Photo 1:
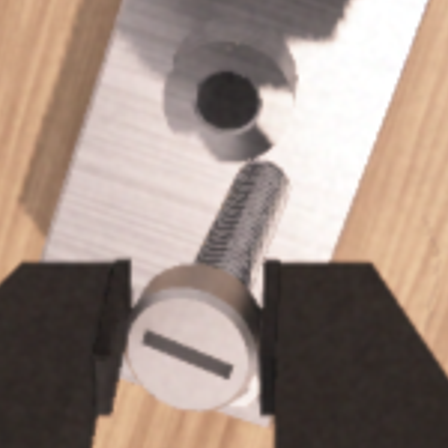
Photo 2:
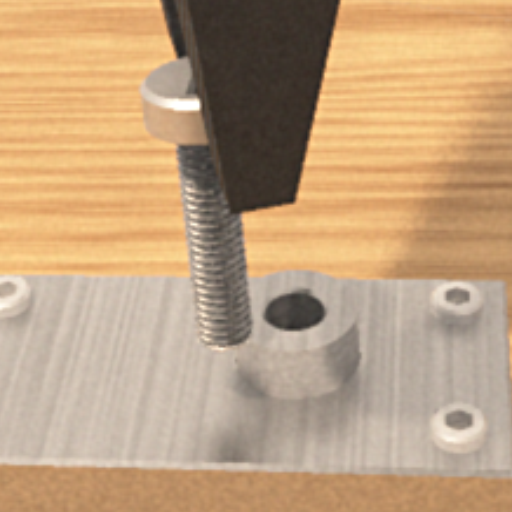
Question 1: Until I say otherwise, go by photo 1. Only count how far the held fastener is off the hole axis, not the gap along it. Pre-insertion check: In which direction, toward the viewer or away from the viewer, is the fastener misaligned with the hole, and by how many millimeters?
Away from the viewer, 7 mm
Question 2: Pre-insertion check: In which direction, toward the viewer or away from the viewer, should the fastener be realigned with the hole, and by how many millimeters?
Toward the viewer, 7 mm
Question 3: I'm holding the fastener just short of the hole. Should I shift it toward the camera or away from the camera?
I should shift it toward the camera.
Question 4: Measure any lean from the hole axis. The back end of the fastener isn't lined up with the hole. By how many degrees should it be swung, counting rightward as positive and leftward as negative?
+7°
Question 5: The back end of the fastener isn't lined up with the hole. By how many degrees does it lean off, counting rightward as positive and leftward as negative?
-7°
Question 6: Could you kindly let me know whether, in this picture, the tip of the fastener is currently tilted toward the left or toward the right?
The tip is tilted toward the right.
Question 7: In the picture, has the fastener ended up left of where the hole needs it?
No
